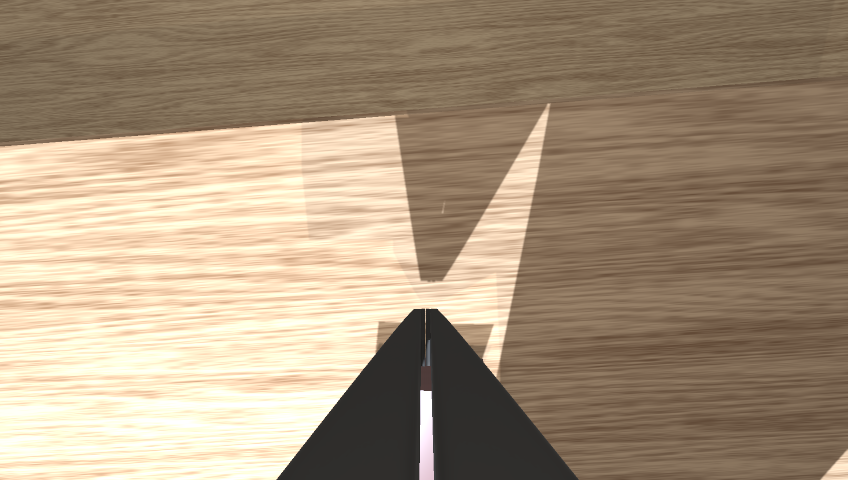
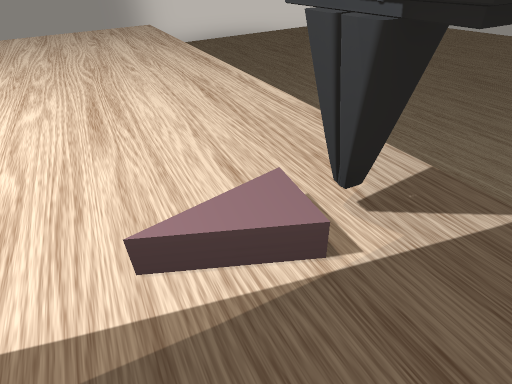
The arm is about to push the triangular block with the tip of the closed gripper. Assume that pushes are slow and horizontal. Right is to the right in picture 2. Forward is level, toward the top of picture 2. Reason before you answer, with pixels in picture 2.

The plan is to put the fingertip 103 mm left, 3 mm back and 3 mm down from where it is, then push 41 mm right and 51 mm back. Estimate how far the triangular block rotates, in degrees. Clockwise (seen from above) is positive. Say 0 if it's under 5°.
Center of mass: (249, 223)
Path: (168, 196) to (234, 260)
Looking along the push, its line passes 23 mm right of the center of mass.
Pushing on the right turns it counterclockwise.
Answer: -53
